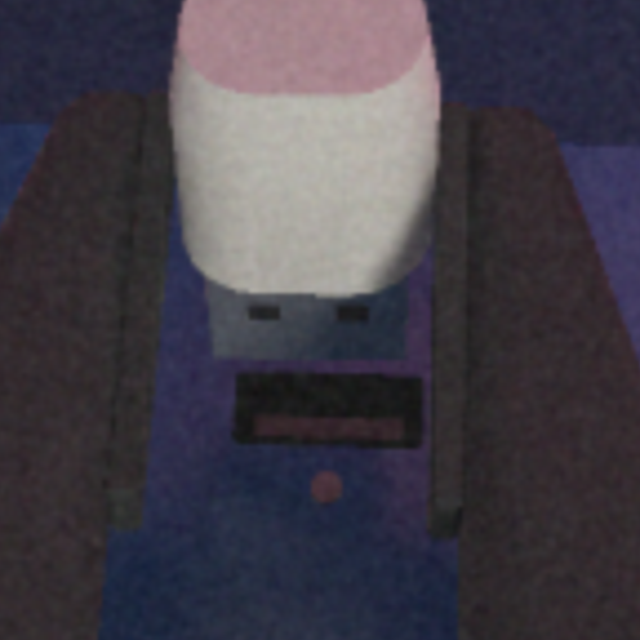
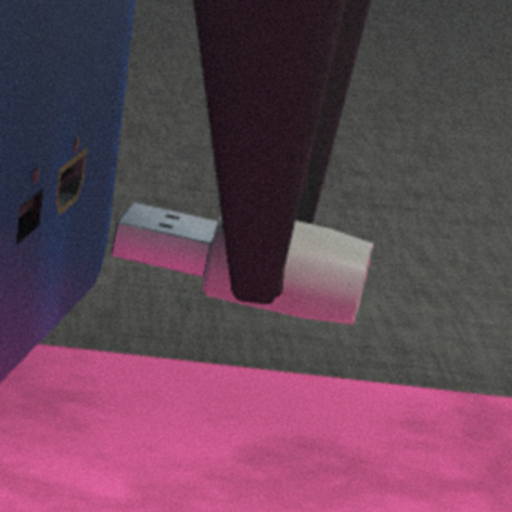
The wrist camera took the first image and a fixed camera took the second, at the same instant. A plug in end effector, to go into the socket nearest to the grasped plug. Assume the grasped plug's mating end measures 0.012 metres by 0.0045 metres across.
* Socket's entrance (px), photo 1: (329,409)
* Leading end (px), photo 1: (311,328)
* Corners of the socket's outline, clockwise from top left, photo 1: (236,369), (425,375), (424,449), (231,444)
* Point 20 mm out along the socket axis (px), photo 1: (338,267)
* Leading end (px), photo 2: (121,228)
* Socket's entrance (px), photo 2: (29,216)
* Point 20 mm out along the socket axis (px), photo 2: (185,240)
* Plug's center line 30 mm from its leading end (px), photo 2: (356,282)
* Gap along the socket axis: 11.6 mm
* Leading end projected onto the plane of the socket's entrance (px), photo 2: (32,214)
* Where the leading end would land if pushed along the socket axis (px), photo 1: (307,407)
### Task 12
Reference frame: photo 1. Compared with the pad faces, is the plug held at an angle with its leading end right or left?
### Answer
Right
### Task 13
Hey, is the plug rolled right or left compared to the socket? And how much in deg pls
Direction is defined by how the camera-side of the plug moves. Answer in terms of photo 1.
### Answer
0°
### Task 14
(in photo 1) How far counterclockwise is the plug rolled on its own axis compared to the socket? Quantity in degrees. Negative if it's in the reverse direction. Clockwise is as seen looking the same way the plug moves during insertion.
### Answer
0
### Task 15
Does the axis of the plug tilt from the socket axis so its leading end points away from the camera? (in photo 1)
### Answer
No
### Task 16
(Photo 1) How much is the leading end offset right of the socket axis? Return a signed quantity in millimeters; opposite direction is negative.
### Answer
-1.5
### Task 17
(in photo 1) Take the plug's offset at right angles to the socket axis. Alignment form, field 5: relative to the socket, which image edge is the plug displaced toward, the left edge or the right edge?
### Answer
Left edge
